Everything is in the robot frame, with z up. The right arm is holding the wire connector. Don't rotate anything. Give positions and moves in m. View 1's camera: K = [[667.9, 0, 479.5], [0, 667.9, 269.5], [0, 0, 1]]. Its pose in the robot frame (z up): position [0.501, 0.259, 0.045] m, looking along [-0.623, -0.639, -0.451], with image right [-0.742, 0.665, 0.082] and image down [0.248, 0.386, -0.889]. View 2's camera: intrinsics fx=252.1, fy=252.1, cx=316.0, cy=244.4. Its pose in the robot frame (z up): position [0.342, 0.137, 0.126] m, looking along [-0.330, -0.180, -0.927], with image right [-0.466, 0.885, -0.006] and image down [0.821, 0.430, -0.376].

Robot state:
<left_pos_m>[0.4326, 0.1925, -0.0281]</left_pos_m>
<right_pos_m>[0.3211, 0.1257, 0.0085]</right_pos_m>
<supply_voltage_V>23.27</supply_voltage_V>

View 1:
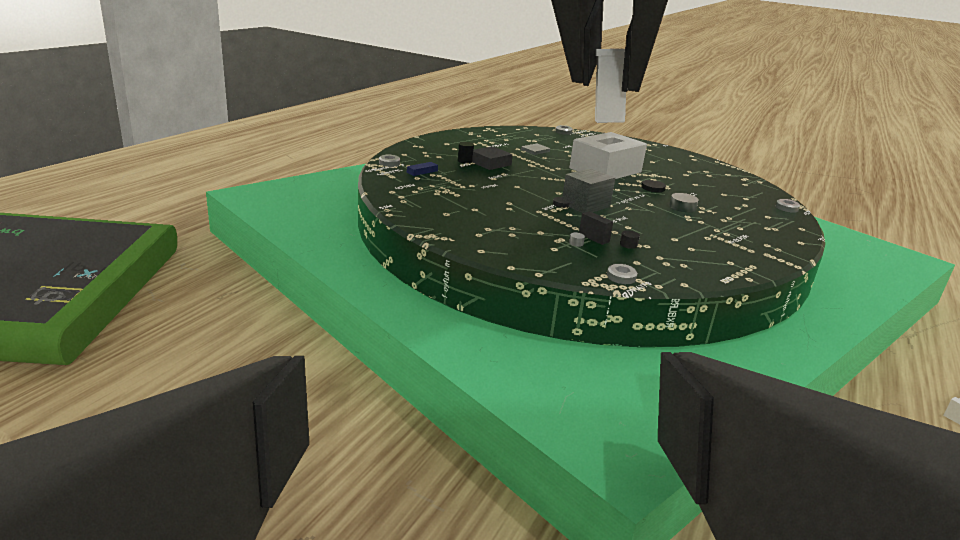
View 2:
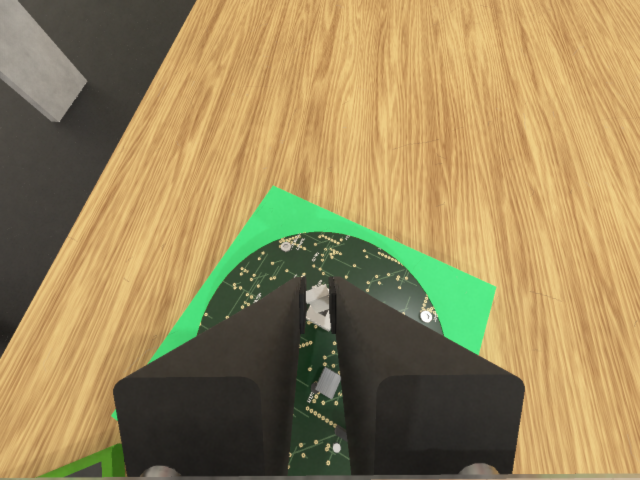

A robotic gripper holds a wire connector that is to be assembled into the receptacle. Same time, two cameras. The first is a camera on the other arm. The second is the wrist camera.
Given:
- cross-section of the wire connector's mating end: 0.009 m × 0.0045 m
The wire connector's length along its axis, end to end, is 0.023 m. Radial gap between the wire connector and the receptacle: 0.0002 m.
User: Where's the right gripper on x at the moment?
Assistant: 0.3211
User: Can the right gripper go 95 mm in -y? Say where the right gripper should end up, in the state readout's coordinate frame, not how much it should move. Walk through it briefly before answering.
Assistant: Now at [0.3211, 0.1257, 0.0085]
Move by [0.0000, -0.0950, 0.0000]
x: 0.3211 + 0.0000 = 0.3211
y: 0.1257 - 0.0950 = 0.0307
z: 0.0085 + 0.0000 = 0.0085
Answer: [0.3211, 0.0307, 0.0085]
